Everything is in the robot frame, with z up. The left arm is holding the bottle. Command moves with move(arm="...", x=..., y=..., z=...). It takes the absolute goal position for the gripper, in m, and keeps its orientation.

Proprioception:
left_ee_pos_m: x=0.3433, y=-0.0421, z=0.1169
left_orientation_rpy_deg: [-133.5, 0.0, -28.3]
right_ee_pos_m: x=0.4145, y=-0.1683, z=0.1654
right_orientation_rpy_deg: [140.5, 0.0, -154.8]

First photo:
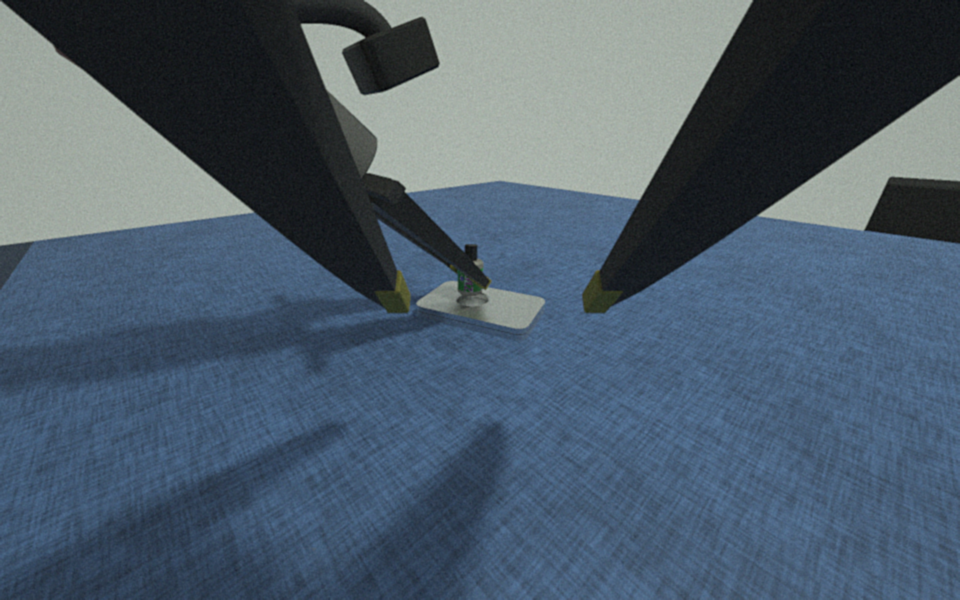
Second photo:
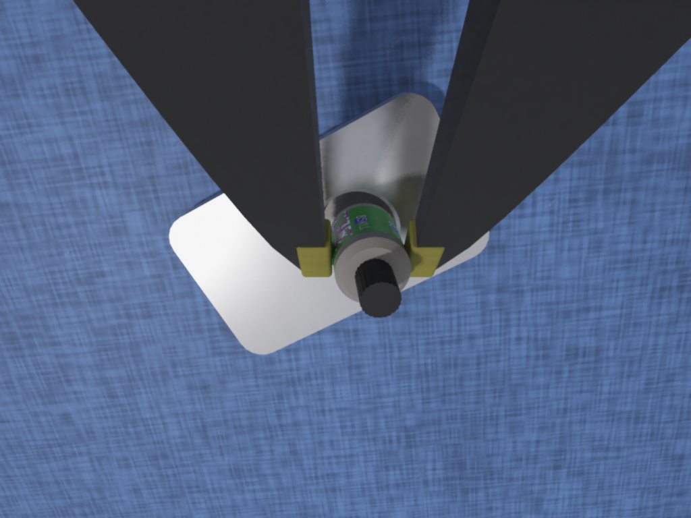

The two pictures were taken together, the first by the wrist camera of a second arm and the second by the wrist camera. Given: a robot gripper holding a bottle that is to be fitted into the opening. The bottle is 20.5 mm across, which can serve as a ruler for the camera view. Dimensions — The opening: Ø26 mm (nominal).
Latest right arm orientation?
[140.5, 0.0, -154.8]
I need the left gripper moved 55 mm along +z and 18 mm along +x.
move(arm="left", x=0.3613, y=-0.0421, z=0.1719)
